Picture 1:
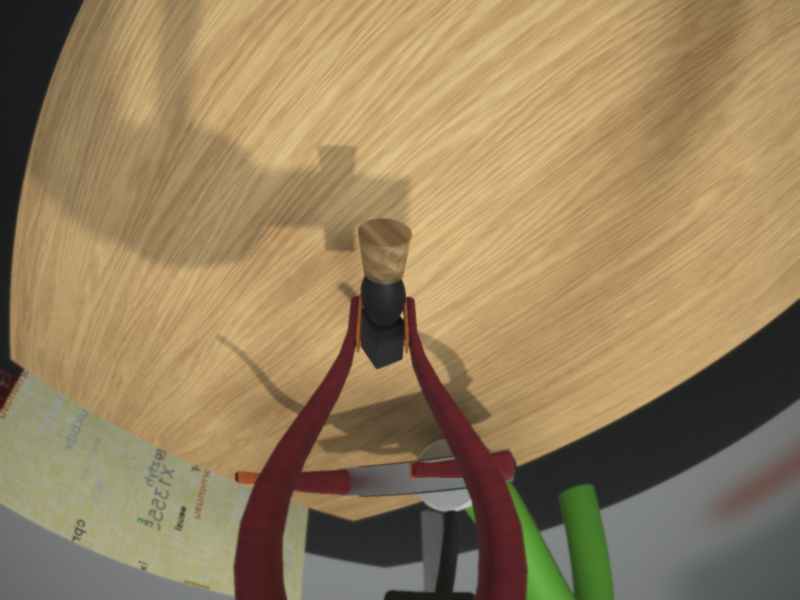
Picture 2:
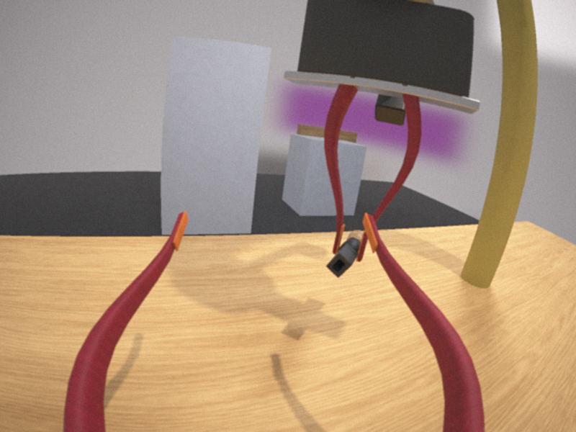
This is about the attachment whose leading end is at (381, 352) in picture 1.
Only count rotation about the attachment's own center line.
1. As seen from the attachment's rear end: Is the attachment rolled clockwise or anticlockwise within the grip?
Anticlockwise
